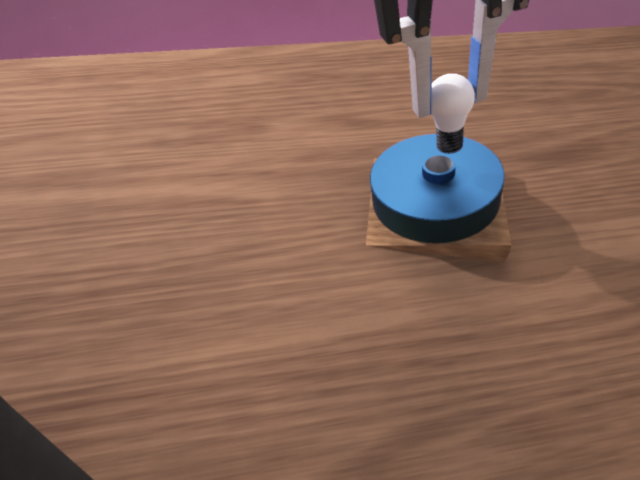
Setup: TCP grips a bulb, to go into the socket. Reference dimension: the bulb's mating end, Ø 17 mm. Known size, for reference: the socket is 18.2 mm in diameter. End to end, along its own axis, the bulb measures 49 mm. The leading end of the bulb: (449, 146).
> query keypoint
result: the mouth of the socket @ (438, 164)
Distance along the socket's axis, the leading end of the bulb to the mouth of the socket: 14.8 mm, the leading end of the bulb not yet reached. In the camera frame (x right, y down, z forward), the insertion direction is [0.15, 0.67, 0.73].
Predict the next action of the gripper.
Move the bulb 6.5 mm to the left. Then guide it straight in.
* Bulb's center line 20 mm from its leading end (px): (450, 119)
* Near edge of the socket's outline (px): (438, 172)
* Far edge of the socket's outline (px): (439, 155)
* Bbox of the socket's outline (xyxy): [425, 155, 452, 172]
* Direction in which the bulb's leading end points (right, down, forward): [0.18, 0.67, 0.72]
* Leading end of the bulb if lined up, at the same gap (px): (439, 146)
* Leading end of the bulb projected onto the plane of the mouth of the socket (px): (448, 164)
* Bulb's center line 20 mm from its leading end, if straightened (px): (450, 119)
